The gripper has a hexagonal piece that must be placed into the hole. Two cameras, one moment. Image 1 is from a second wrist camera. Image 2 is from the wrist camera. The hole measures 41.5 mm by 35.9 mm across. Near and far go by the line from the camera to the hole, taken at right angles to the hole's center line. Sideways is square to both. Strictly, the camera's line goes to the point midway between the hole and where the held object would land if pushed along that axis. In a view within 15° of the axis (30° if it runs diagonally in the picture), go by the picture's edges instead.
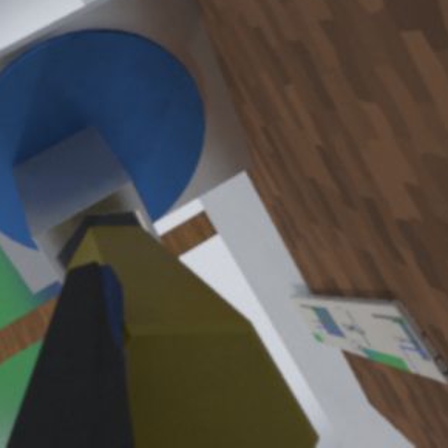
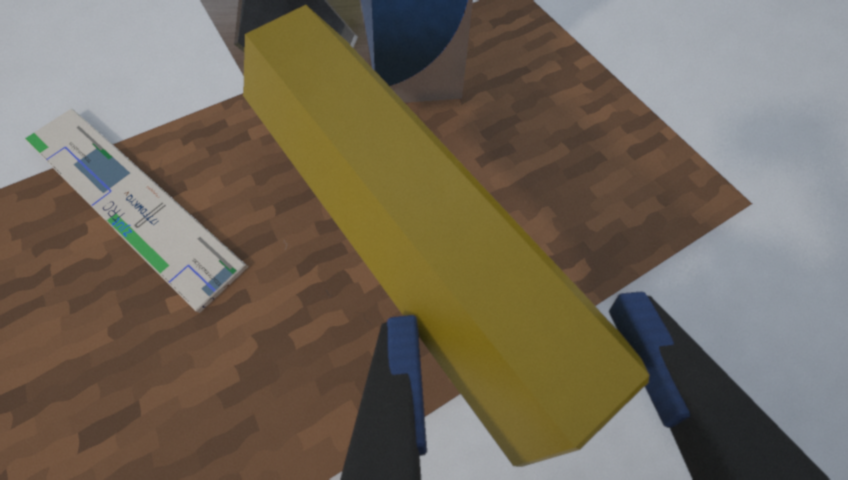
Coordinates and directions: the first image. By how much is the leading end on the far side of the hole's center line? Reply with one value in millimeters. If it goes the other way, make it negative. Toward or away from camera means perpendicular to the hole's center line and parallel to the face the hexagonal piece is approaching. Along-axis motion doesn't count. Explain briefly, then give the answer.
The first image: leading end at [116, 272], hole at [107, 252]
The second image: leading end at [294, 65], hole at [296, 40]
Let g be the gap along the axis, d the offset away from the first image's camera, and s the offset to the right in the first image
s ≈ -0.3 mm
In the first image it looks 8.1 mm out along the axis: 0.67 g + 0.75 d = 8.1
In the second image it looks 0.2 mm across the axis (right is positive): -0.94 d + 0.33 s = 0.2
Solving: g = 12.4 mm, d = -0.3 mm
Final answer: -0.3
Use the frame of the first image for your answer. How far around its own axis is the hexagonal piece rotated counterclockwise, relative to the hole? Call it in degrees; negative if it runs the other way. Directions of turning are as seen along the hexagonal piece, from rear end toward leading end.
1
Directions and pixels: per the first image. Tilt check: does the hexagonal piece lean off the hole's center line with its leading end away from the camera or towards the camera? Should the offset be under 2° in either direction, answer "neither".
away
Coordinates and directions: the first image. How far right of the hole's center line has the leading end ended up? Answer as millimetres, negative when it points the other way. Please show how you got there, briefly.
Leading end at [116, 272], hole at [107, 252]
Gap along the axis ≈ 12.5 mm
Pushed straight in, it lands at [106, 252]
Its miss has a component of 0.7 px left
Scale that way ≈ 2.47 px/mm
Offset = 0.7 / 2.47 = 0.3 mm
Final answer: -0.3
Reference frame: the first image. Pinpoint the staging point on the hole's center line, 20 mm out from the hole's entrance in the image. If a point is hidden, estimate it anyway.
[123, 285]
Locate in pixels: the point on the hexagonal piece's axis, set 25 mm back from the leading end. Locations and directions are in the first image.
[122, 286]
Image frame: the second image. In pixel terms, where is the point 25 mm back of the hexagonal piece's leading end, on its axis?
[333, 111]
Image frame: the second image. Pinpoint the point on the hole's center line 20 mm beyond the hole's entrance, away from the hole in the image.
[293, 81]
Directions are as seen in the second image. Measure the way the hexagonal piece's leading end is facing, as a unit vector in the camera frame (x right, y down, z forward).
[-0.60, -0.74, 0.30]
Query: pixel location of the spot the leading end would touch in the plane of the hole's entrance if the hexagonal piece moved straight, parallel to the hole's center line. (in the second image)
[296, 39]
